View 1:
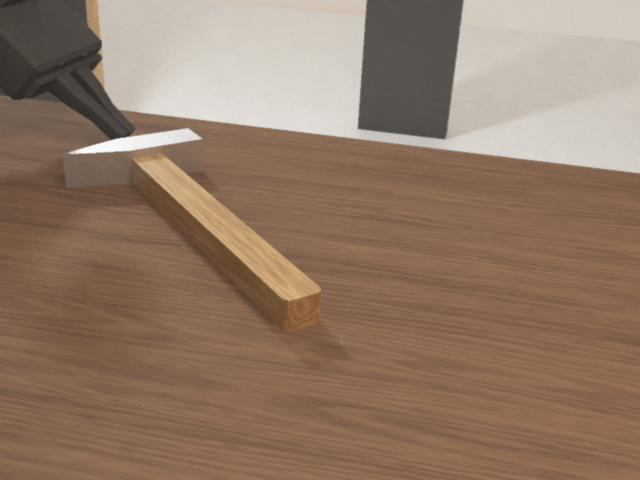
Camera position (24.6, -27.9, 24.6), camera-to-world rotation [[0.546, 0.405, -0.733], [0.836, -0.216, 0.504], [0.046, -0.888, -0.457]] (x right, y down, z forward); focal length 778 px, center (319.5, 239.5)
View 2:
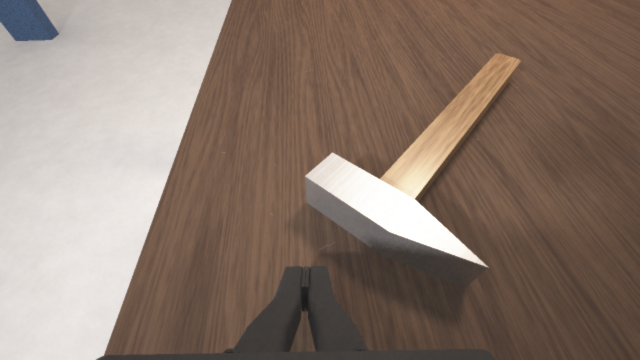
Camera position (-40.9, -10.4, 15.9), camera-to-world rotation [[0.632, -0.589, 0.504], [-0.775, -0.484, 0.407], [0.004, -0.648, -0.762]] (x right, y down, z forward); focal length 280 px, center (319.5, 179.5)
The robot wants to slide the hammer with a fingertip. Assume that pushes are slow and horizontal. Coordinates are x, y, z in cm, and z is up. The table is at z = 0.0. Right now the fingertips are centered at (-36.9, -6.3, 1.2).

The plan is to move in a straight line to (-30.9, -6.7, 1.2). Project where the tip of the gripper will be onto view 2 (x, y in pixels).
(373, 208)

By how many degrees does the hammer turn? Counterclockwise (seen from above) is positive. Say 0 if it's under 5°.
0

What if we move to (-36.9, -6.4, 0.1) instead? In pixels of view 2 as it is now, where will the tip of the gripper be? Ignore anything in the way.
(307, 285)

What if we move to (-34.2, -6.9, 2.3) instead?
(347, 237)
